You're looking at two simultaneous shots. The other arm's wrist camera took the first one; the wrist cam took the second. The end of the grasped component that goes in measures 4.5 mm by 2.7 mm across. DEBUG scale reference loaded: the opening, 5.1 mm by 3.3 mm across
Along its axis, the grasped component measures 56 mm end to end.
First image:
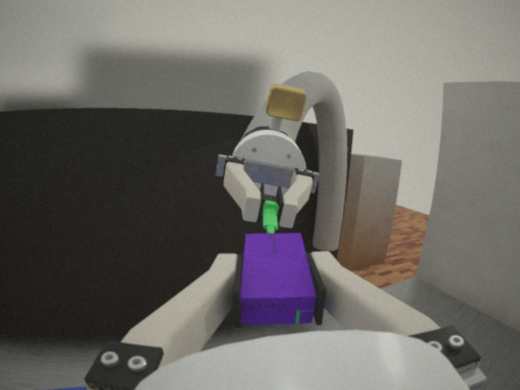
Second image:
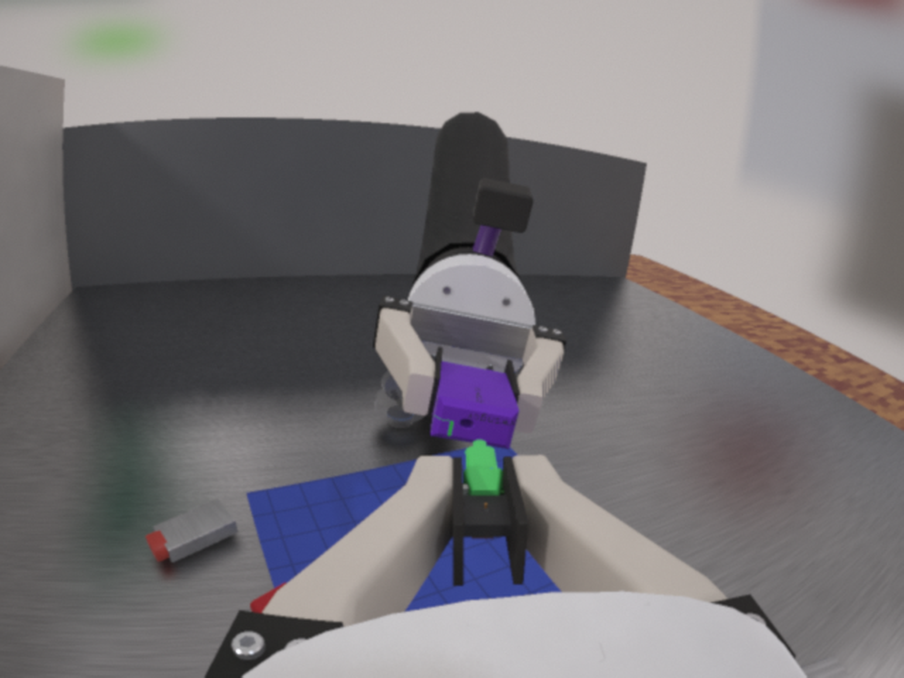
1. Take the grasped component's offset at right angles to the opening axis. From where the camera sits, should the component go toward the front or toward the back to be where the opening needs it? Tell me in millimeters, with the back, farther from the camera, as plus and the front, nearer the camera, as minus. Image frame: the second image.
-2.0 mm
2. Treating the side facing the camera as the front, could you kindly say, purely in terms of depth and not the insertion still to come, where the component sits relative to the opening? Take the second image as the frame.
Behind it
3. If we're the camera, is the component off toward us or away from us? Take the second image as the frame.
away from us
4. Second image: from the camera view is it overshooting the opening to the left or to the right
to the right
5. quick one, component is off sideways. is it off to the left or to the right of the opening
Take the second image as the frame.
to the right
